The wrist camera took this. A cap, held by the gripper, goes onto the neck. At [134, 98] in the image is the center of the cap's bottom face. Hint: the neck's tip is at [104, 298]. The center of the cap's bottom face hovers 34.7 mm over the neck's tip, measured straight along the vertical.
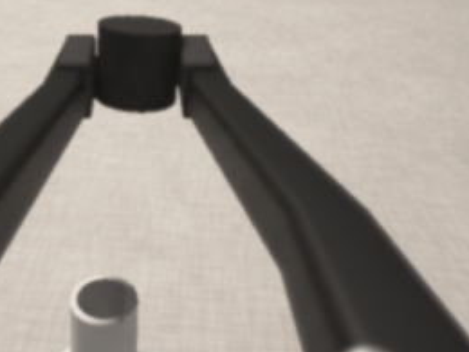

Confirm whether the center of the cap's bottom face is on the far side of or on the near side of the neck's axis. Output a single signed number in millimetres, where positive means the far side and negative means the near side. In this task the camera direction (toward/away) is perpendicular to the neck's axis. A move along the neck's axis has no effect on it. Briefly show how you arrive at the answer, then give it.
Leading end at [134, 98], neck at [104, 298]
Gap along the axis ≈ 34.7 mm
Pushed straight on, it lands at [131, 240]
Its miss has a component of 57.7 px to the far side
Scale that way ≈ 3.27 px/mm
Offset = 57.7 / 3.27 = 17.6 mm
Answer: 17.6

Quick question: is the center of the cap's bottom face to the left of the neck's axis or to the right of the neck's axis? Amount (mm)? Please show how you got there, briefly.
Leading end at [134, 98], neck at [104, 298]
Gap along the axis ≈ 34.7 mm
Pushed straight on, it lands at [131, 240]
Its miss has a component of 26.5 px right
Scale that way ≈ 4.76 px/mm
Offset = 26.5 / 4.76 = 5.6 mm
Answer: 5.6 mm right

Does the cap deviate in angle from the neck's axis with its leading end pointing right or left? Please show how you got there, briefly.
Leading end at [134, 98]
10 mm back along its center line: [138, 51]
If it were straight, that would be at [135, 53]
The difference has a component of 2.3 px right
At about 4.95 px/mm, that's 2.3 / 4.95 = 0.5 mm
Its rear end leans asin(0.5 / 10) = 3° that way, so its leading end points left
Answer: Left

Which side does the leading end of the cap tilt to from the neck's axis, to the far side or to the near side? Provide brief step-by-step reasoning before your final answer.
Leading end at [134, 98]
10 mm back along its center line: [138, 51]
If it were straight, that would be at [135, 53]
The difference has a component of 1.6 px to the far side
At about 1.77 px/mm, that's 1.6 / 1.77 = 0.9 mm
Its rear end leans asin(0.9 / 10) = 5° that way, so its leading end points to the near side
Answer: Near side
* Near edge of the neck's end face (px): [103, 324]
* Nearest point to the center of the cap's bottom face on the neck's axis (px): [105, 140]
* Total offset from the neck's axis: 18.5 mm
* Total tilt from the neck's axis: 6°
